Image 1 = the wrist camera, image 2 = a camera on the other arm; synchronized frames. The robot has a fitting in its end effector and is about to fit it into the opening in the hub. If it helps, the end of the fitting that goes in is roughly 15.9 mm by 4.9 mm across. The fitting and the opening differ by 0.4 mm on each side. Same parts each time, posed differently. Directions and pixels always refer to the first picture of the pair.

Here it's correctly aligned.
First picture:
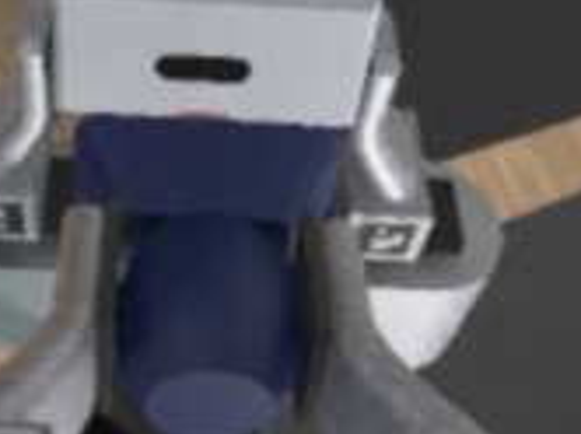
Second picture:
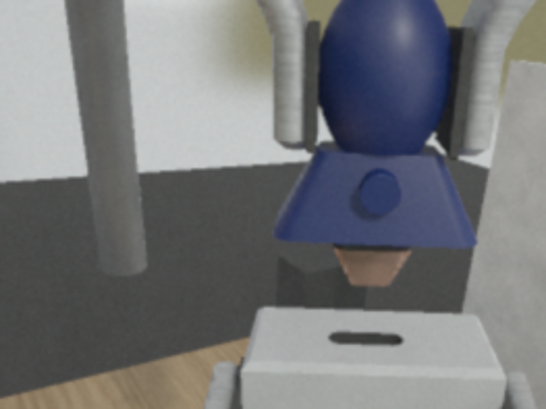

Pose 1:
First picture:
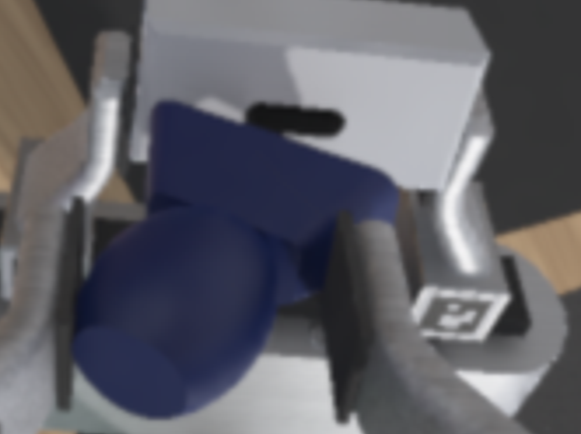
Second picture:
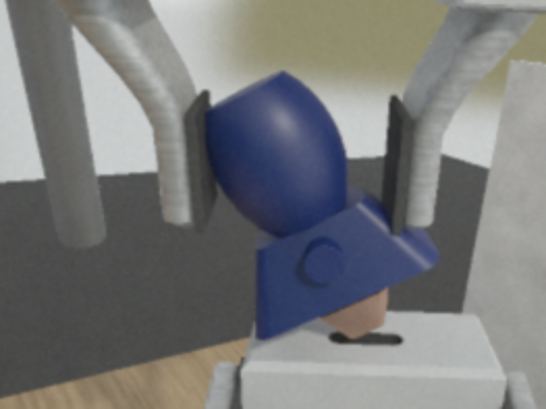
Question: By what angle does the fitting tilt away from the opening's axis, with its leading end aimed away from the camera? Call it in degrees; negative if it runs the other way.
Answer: 7
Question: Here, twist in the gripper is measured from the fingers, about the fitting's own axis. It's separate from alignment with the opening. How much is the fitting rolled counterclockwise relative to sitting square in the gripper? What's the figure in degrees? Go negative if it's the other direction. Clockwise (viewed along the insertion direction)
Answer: 0
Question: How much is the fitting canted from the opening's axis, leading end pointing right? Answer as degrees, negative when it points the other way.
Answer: 26
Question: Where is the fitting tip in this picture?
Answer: (293, 146)
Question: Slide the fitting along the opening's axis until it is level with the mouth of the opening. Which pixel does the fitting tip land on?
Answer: (291, 133)
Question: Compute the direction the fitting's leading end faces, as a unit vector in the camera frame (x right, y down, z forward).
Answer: [0.46, -0.47, 0.75]
